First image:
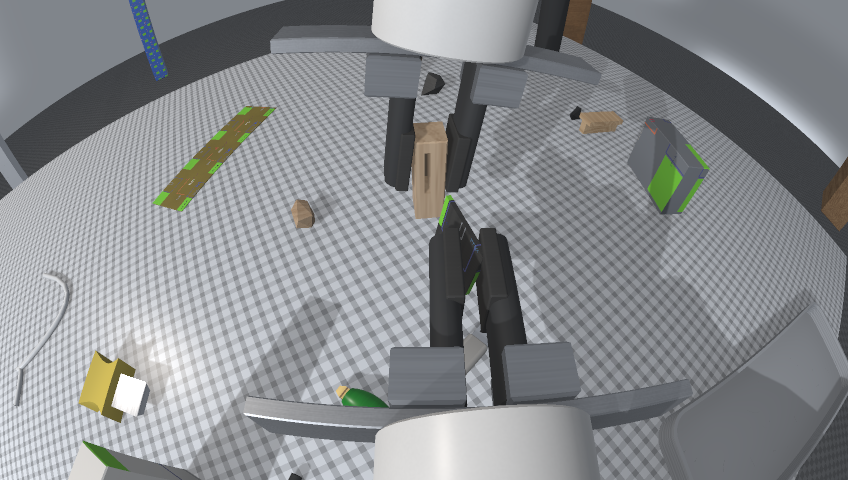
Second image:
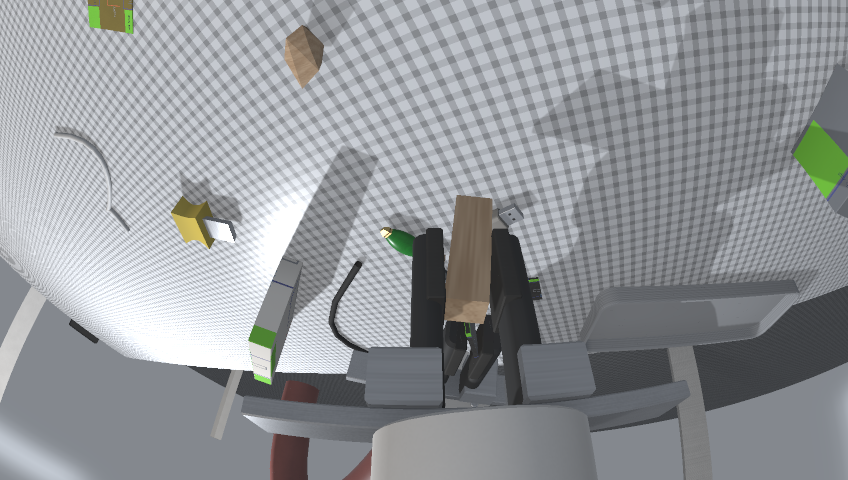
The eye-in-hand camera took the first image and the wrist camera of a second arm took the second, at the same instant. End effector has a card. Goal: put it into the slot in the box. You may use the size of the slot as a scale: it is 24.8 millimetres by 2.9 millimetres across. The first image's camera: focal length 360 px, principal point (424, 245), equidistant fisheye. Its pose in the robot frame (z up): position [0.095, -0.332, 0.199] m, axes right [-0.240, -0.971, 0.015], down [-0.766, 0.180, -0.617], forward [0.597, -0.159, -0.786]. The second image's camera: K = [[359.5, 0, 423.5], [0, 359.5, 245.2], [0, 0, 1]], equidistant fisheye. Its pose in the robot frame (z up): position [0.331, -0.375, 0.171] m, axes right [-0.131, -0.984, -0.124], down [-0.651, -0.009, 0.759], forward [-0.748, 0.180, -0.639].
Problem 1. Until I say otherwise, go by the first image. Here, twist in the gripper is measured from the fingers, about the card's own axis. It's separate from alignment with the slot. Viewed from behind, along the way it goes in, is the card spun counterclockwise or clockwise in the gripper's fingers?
clockwise
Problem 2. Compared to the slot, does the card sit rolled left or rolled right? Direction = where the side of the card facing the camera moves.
Right
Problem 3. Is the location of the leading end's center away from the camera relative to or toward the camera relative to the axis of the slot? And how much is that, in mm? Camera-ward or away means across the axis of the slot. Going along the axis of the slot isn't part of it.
2 mm away
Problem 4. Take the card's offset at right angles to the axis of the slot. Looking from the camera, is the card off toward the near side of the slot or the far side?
Far side
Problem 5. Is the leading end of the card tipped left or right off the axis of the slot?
Left
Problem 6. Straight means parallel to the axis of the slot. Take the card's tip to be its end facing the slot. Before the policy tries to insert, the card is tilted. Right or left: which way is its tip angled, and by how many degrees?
Left, 14.3 degrees
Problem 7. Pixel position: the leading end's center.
(442, 216)
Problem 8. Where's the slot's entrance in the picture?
(427, 174)
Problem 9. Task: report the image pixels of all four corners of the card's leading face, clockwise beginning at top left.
(445, 195), (450, 194), (438, 235), (434, 236)
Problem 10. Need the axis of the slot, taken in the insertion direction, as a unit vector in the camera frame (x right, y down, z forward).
[-0.12, -0.79, 0.60]
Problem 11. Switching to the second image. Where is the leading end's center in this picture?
(465, 310)
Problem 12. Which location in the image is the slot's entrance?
(463, 281)
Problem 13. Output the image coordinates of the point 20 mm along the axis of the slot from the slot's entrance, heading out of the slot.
(459, 306)
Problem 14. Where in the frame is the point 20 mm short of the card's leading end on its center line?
(471, 330)
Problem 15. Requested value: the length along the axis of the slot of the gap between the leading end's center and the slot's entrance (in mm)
25
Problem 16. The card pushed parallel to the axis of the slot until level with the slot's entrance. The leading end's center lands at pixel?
(470, 278)
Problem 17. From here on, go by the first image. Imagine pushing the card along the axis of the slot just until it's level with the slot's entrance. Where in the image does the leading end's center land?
(433, 176)
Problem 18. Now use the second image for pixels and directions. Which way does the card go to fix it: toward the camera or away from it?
Toward the camera, 2 mm.
